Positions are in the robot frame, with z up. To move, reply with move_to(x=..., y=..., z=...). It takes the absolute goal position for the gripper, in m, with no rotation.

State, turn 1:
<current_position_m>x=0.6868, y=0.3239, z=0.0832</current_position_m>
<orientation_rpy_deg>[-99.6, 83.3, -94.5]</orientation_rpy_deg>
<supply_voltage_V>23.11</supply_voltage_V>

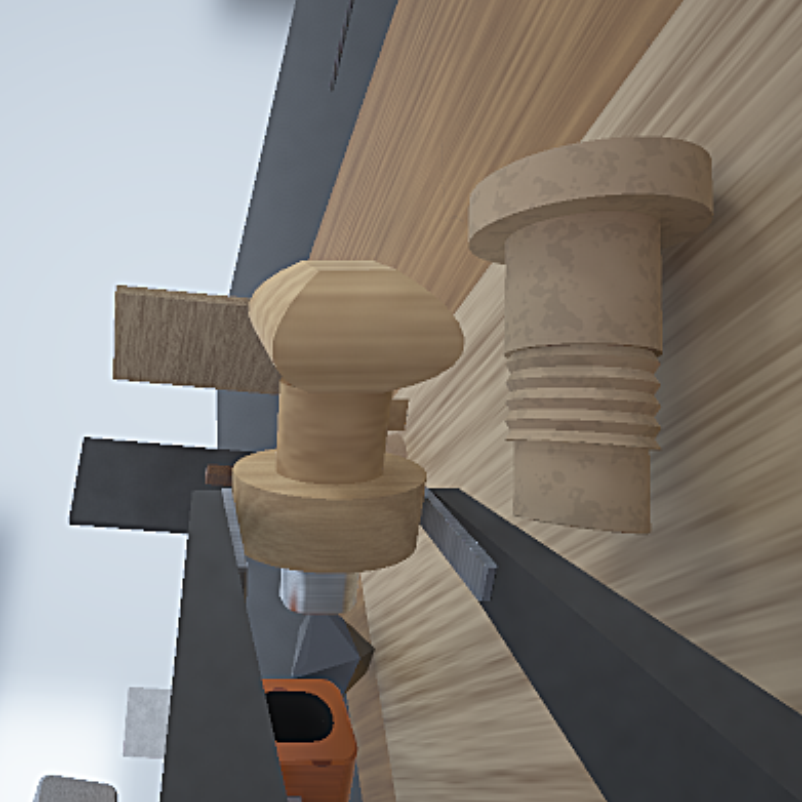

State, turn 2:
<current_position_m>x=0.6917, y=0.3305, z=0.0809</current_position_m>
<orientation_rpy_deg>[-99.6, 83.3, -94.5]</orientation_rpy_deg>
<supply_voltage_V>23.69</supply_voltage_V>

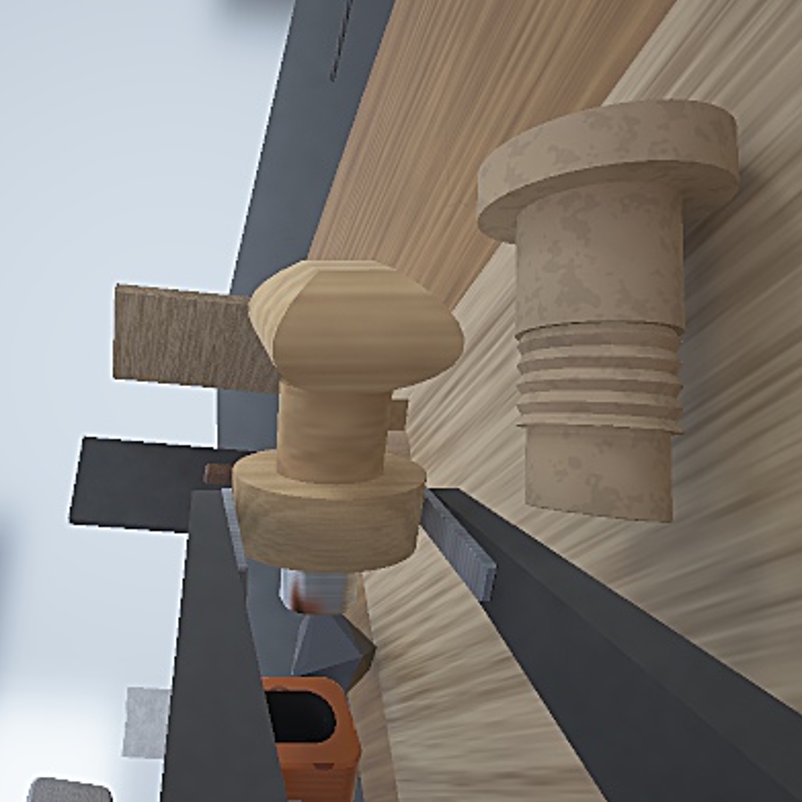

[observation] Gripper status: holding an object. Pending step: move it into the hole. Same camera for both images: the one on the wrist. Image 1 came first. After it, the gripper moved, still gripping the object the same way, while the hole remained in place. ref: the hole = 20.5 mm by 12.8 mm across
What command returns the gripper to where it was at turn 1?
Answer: move_to(x=0.6868, y=0.3239, z=0.0832)

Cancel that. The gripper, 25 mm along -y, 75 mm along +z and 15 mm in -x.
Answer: move_to(x=0.6767, y=0.3055, z=0.1559)

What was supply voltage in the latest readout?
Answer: 23.69 V
